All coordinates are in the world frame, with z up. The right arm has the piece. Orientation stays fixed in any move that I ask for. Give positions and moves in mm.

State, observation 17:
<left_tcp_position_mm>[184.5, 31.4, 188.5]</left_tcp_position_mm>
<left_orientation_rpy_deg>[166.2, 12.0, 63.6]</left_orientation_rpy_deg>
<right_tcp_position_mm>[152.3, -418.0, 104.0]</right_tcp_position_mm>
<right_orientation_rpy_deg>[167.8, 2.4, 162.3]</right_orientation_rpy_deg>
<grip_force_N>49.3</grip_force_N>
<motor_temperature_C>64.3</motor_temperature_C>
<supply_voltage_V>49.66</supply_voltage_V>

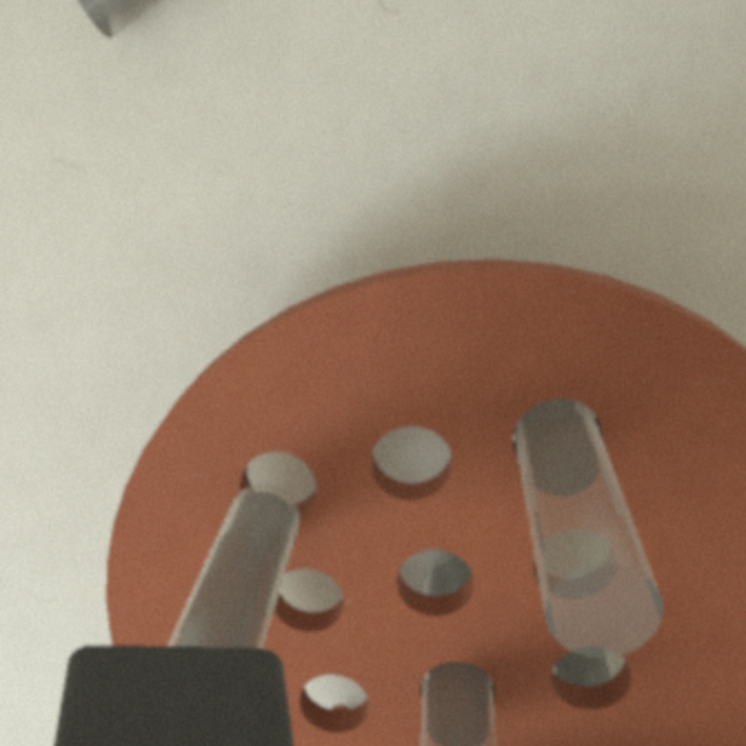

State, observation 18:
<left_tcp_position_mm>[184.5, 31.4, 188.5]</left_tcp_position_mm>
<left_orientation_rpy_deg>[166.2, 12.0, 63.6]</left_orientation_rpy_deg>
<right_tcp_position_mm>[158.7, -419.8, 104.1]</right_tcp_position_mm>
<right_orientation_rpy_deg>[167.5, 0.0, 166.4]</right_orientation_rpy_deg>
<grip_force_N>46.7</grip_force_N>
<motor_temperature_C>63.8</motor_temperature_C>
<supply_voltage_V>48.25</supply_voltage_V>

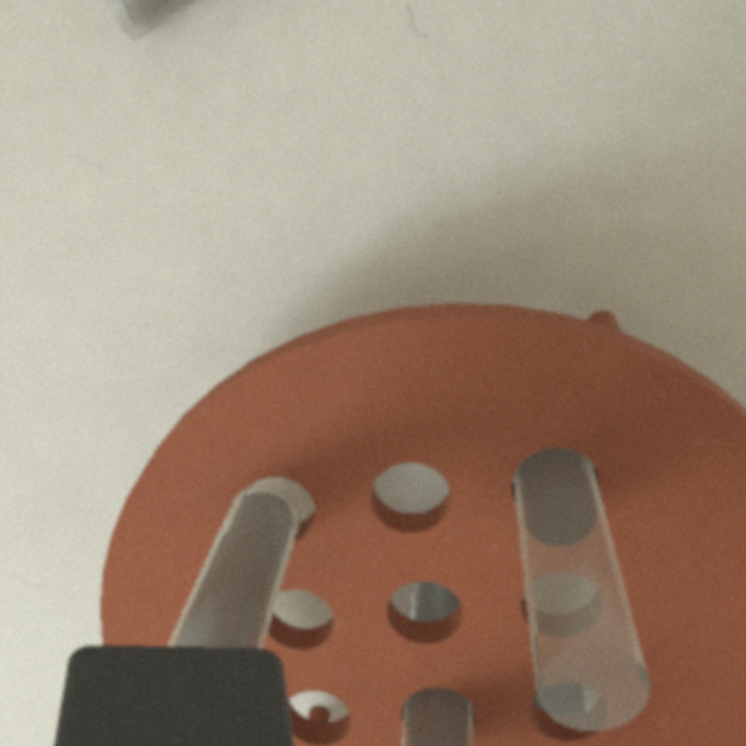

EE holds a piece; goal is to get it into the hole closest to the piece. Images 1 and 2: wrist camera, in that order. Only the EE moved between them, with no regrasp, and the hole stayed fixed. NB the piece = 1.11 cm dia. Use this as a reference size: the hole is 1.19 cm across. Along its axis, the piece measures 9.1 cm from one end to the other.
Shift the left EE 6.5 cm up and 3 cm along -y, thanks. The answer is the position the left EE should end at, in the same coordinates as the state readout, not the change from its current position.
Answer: [184.5, 1.4, 253.5]
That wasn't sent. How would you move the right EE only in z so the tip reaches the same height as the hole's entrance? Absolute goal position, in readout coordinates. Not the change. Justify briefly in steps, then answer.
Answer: Now at [158.7, -419.8, 104.1]
Move by [0.0, 0.0, -2.0]
x: 158.7 + 0.0 = 158.7
y: -419.8 + 0.0 = -419.8
z: 104.1 - 2.0 = 102.1
Answer: [158.7, -419.8, 102.1]
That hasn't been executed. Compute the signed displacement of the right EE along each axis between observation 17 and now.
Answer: [6.4, -1.8, 0.1]
